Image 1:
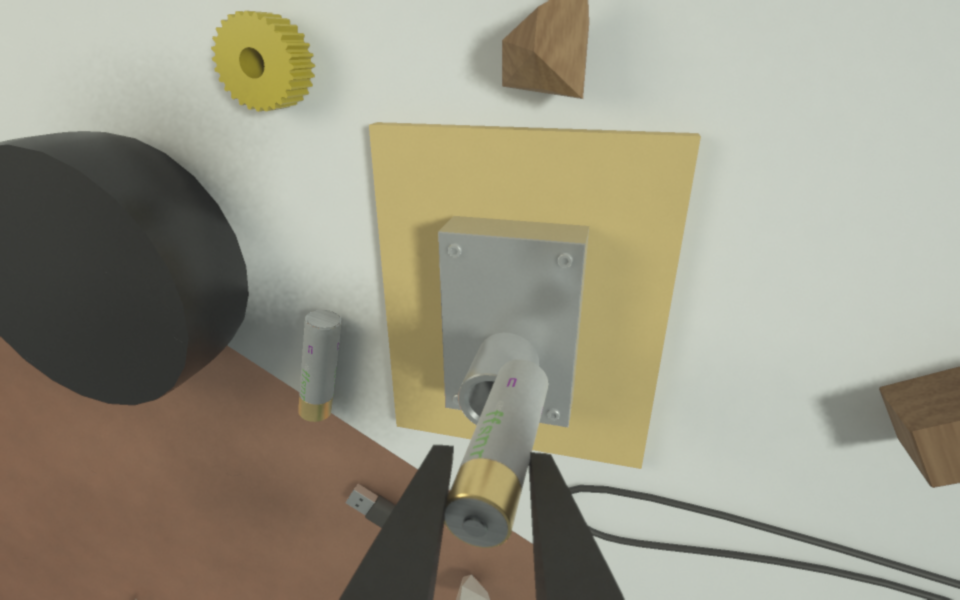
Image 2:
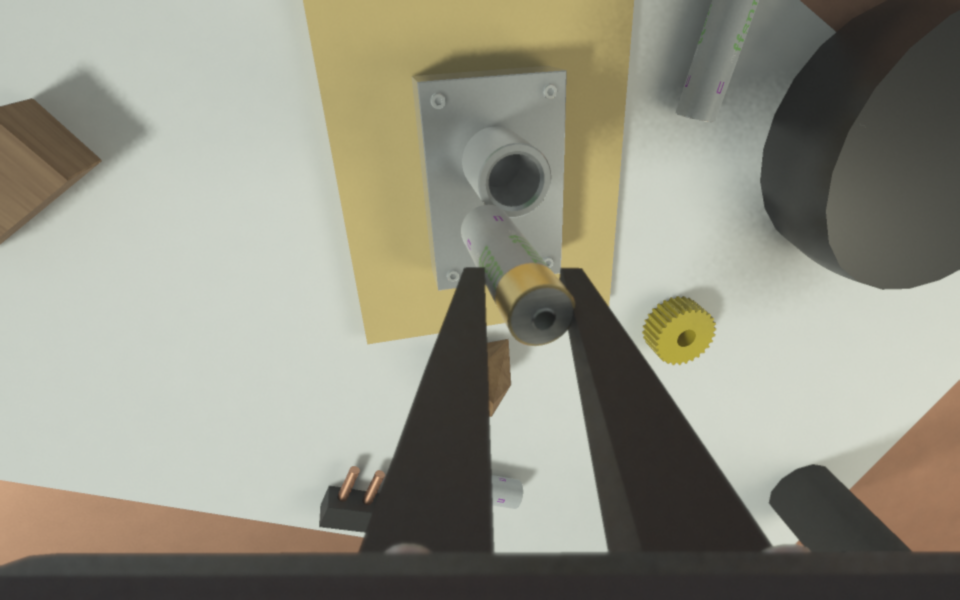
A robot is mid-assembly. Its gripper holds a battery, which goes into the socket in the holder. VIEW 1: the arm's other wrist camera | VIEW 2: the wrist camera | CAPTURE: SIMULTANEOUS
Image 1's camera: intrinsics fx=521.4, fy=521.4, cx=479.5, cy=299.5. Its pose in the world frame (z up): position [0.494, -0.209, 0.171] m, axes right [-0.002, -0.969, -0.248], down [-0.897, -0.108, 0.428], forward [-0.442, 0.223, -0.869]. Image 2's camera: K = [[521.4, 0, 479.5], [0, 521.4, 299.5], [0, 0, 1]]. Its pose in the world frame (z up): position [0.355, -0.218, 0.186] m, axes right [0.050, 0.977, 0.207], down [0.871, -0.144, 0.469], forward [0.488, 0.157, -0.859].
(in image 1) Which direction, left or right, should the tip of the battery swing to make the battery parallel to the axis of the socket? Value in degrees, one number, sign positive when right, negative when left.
-1
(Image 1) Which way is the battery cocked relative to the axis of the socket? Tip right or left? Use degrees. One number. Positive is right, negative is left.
1
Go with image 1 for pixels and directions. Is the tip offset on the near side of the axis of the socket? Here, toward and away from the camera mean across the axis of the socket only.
yes
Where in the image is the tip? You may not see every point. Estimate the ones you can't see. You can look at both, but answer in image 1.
(523, 380)
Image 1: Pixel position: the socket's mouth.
(491, 403)
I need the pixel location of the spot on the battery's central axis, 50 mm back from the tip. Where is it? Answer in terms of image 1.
(475, 523)
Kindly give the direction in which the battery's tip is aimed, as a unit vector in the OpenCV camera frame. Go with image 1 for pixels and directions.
[0.26, -0.43, 0.87]
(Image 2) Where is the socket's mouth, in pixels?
(515, 182)
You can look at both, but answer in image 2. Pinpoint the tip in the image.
(485, 228)
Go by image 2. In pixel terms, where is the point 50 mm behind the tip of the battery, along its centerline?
(542, 317)
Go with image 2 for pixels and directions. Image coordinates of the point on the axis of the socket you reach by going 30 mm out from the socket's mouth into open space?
(550, 218)
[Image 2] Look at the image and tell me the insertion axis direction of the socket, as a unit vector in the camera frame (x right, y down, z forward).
[-0.21, -0.47, 0.86]
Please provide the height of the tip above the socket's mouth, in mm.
2.4 mm
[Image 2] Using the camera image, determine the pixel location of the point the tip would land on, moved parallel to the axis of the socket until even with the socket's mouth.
(483, 225)
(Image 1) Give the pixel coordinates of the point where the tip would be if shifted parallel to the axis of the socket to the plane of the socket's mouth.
(524, 375)
